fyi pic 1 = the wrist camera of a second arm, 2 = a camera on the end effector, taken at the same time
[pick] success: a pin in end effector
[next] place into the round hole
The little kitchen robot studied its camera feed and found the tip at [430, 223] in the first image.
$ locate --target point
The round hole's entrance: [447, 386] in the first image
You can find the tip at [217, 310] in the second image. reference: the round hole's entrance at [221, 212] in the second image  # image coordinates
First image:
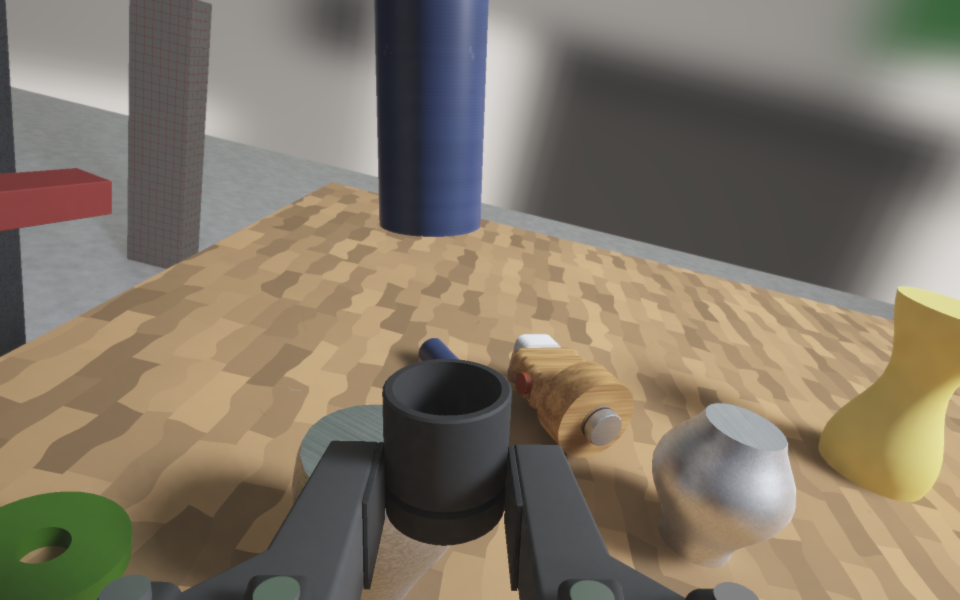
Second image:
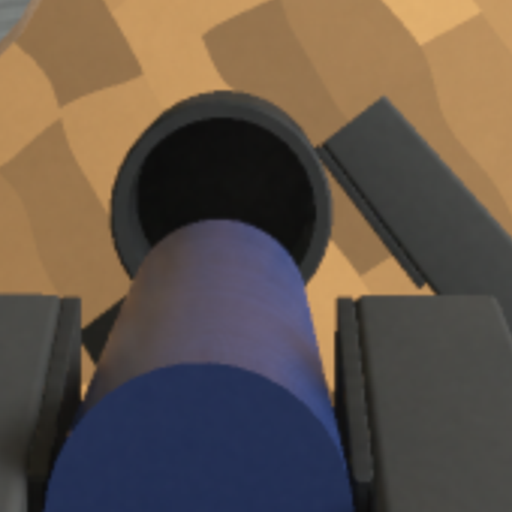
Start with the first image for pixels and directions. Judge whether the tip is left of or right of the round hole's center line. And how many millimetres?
left, 2.9 mm

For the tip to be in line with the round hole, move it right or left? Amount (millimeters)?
right, 2.9 mm

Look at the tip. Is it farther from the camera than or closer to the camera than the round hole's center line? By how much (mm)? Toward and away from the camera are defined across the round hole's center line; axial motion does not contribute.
closer, 3.6 mm
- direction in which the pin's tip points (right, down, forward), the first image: [-0.04, 0.93, 0.35]
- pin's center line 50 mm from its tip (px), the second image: [203, 471]
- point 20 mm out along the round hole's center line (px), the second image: [218, 238]
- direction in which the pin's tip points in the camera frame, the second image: [-0.03, 0.09, 1.00]
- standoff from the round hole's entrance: 27.4 mm
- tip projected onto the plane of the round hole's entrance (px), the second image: [222, 263]
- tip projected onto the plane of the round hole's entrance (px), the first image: [429, 397]

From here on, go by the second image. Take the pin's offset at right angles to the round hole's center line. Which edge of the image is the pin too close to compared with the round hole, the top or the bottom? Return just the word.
bottom

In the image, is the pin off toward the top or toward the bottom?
Bottom
